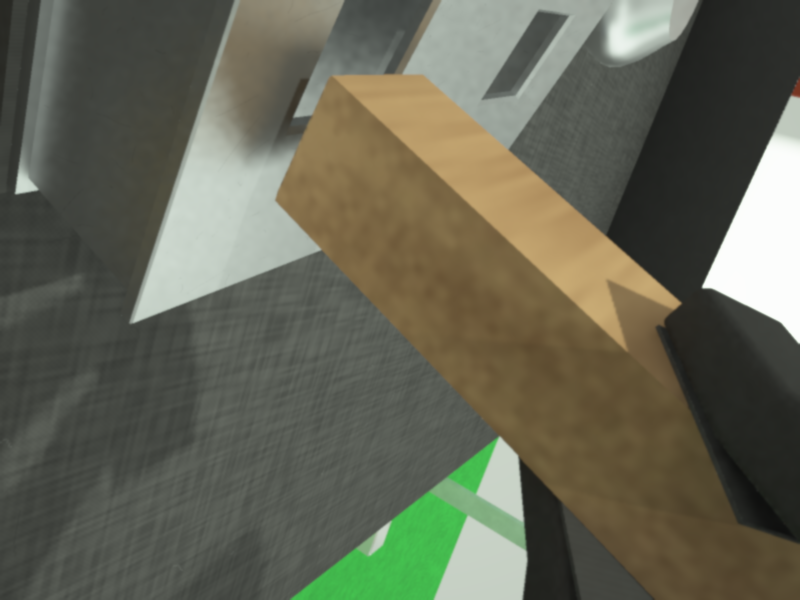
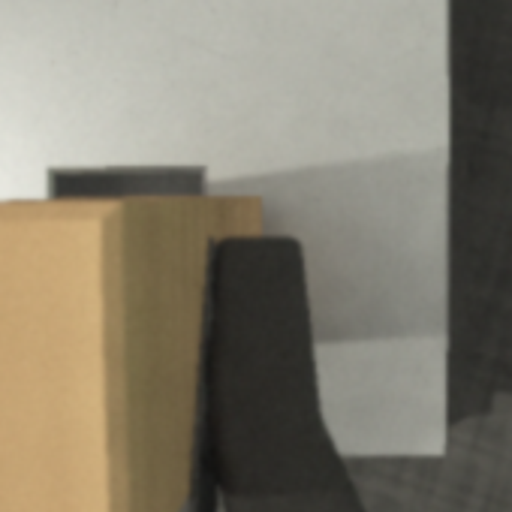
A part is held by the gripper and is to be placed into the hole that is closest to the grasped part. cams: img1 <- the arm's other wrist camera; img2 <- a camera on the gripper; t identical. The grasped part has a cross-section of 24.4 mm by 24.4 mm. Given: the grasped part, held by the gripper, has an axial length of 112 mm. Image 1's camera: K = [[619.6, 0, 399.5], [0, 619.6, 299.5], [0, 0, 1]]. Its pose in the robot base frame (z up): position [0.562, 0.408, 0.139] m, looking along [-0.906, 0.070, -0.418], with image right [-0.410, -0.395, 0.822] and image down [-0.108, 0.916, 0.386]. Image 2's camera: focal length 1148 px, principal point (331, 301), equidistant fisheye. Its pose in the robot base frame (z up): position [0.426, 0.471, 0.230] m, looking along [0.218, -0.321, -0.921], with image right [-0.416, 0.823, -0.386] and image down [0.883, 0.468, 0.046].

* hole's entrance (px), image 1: (366, 63)
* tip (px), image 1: (346, 132)
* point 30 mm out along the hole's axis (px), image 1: (495, 176)
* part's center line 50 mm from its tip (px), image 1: (558, 336)
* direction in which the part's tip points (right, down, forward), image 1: [-0.67, -0.70, 0.25]
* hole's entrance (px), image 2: (125, 248)
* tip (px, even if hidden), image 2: (184, 273)
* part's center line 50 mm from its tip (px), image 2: (122, 305)
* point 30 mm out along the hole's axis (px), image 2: (83, 250)
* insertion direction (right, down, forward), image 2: [0.01, -0.05, 1.00]
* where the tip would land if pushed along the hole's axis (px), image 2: (188, 273)
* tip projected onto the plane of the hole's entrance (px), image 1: (328, 116)

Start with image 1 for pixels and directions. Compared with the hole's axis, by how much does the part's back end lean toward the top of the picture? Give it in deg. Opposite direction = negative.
-1

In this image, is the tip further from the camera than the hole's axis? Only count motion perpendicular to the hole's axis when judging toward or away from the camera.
yes

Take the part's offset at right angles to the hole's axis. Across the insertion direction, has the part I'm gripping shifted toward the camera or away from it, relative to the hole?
It has shifted away from the camera.

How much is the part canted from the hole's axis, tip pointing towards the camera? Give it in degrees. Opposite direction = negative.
-2

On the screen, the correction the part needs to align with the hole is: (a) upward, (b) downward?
(a) upward

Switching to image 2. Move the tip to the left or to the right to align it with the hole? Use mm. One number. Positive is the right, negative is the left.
-10.2
